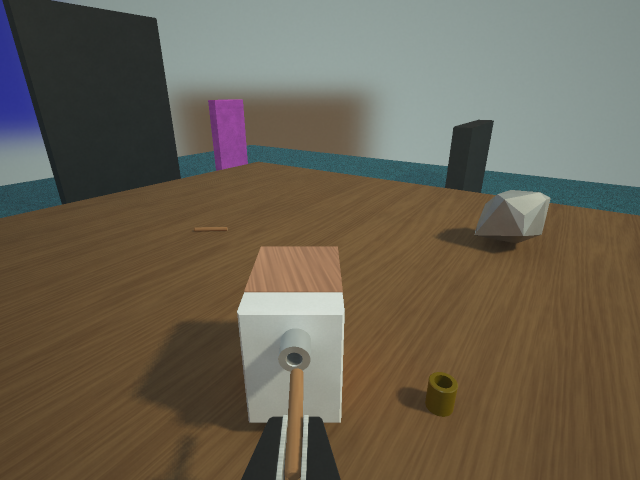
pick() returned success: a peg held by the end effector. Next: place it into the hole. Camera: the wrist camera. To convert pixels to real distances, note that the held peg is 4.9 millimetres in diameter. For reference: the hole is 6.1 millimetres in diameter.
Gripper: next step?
Move the peg 1.4 mm left. Then slide it straight in.
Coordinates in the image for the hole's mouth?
x=294, y=359
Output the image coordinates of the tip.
x=296, y=372
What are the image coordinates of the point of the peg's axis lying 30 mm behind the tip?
x=294, y=447
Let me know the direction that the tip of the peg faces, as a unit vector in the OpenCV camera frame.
[-0.03, -0.40, 0.91]
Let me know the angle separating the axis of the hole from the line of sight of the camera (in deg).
42 degrees
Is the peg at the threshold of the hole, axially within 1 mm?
No
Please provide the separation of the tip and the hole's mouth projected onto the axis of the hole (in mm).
6.8 mm
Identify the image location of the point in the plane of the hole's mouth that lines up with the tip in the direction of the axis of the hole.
x=298, y=359
